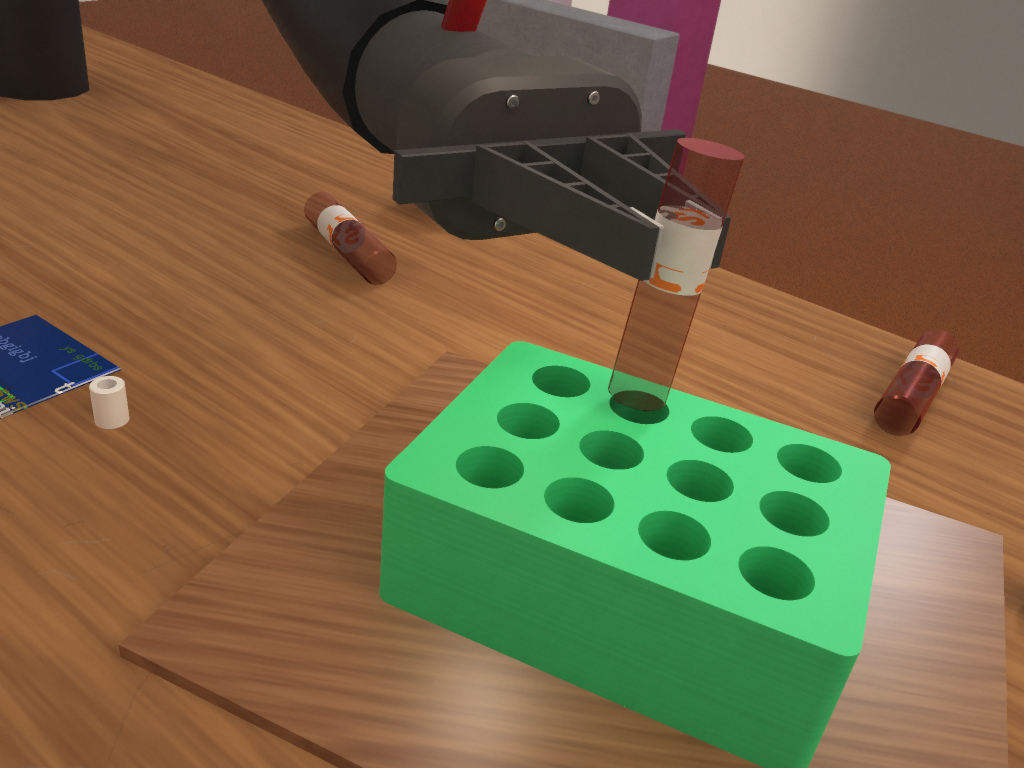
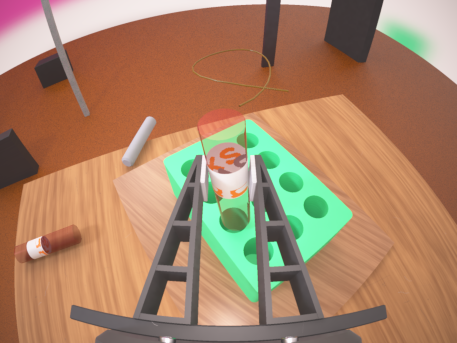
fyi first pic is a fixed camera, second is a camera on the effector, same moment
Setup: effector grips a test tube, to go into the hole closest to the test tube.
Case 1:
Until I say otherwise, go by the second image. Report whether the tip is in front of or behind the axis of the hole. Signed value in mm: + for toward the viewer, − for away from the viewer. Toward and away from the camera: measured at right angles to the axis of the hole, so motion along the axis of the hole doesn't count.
+1
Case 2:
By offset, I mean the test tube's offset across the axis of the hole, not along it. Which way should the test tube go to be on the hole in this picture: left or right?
left
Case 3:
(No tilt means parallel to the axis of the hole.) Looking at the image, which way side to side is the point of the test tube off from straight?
Right
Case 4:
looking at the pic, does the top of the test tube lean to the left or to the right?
left
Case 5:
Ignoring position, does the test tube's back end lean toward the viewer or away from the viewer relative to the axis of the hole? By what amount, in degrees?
0 deg
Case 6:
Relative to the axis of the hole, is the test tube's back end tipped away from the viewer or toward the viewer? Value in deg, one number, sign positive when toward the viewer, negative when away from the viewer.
0
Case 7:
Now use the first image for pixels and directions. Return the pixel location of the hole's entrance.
(639, 406)
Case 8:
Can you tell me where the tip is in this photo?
(636, 396)
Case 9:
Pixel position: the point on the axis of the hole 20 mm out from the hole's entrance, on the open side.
(650, 355)
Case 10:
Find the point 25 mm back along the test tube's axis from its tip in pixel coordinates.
(656, 330)
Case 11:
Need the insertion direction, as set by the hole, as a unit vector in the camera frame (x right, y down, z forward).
[-0.11, 0.84, 0.53]
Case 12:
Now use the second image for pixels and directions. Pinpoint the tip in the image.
(236, 218)
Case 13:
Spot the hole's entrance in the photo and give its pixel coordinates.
(233, 219)
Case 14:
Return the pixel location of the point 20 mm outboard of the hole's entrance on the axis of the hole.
(234, 205)
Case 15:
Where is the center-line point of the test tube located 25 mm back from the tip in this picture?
(233, 199)
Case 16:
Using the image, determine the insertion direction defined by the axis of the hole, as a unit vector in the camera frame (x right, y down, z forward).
[0.00, 0.62, 0.79]
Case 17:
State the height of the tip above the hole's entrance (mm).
4
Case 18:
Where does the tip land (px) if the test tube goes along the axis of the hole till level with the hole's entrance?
(236, 220)
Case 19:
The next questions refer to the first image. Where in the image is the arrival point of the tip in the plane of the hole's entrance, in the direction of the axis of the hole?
(634, 406)
